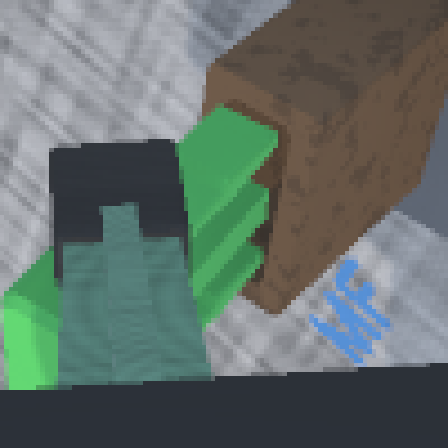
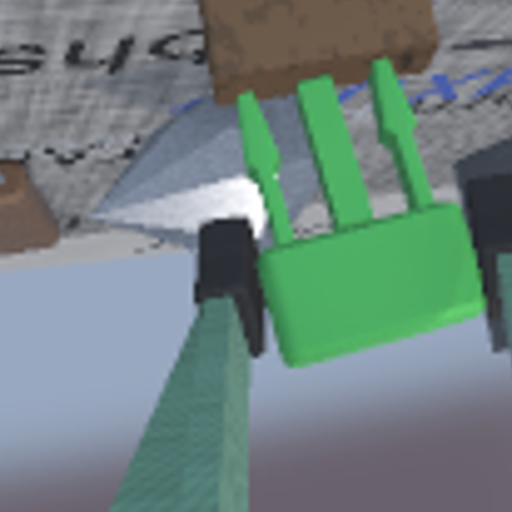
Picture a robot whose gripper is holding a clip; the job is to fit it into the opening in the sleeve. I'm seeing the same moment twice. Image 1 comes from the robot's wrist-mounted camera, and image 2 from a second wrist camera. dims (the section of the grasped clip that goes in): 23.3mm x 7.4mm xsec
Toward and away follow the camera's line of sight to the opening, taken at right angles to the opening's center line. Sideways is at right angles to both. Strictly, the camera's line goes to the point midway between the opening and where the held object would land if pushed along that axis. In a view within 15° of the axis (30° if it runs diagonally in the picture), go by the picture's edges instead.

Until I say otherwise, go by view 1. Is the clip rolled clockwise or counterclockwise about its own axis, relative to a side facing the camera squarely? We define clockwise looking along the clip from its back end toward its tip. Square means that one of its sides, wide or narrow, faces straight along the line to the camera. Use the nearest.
Counterclockwise

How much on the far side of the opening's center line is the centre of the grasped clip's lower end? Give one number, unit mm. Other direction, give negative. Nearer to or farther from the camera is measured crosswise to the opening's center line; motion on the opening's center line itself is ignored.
-1.9

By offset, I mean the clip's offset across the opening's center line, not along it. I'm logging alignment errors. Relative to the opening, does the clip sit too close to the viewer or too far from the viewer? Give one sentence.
It sits too close to the viewer.

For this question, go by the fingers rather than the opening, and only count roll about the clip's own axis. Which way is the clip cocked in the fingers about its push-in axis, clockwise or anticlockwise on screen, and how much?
clockwise, 9.7°

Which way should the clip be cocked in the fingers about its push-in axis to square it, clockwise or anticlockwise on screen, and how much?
anticlockwise, 9.7°

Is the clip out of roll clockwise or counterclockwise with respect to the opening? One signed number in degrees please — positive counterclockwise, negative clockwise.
+0.8
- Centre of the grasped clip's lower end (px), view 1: (240, 187)
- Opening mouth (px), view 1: (244, 195)
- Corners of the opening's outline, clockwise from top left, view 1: (227, 94), (292, 130), (260, 289), (202, 252)
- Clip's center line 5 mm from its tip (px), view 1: (215, 214)
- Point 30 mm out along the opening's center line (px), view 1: (66, 346)
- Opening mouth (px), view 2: (325, 75)
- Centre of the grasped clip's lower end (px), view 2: (311, 86)
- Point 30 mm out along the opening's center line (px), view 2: (369, 292)
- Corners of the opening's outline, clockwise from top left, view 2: (237, 81), (416, 51), (407, 70), (237, 98)
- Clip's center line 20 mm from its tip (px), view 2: (353, 225)
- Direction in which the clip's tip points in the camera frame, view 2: [-0.27, -0.92, 0.27]
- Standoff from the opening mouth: 1.2 mm
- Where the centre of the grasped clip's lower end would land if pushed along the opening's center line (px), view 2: (310, 77)
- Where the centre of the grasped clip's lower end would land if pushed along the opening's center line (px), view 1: (247, 181)

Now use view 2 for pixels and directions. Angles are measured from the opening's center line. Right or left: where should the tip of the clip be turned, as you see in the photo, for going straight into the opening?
right

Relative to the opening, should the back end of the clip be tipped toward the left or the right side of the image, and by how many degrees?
Toward the left side, 5.1 degrees

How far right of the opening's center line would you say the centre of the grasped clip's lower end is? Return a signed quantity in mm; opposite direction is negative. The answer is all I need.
-2.1

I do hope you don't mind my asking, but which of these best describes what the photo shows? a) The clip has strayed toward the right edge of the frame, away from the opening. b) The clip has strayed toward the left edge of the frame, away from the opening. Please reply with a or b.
b
